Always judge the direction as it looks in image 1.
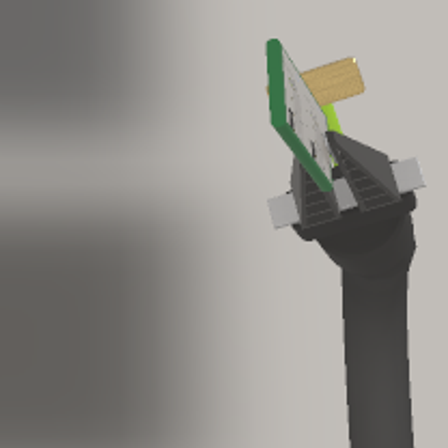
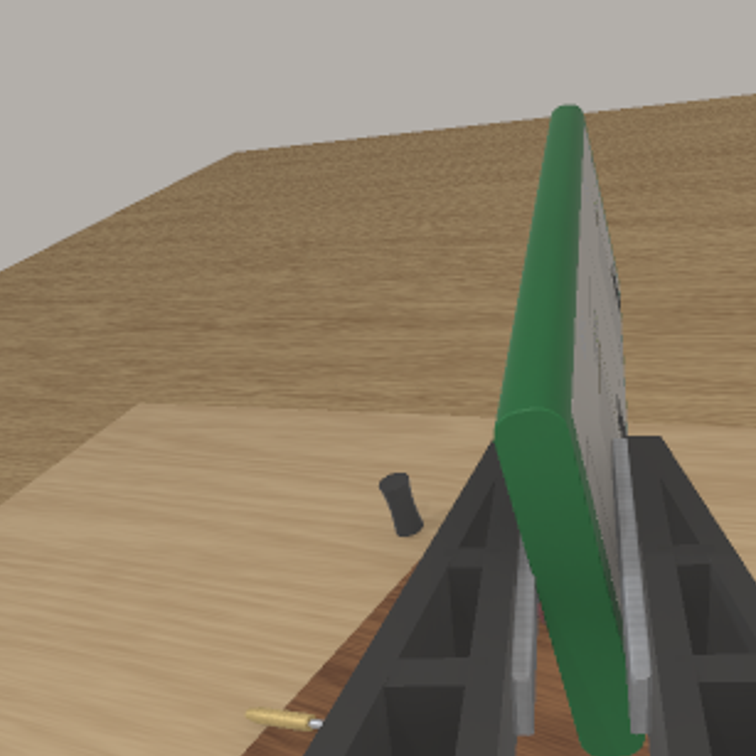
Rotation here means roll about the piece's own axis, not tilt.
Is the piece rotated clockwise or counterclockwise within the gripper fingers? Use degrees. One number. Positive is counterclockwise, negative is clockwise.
-11

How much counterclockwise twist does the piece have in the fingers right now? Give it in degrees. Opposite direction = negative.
-11
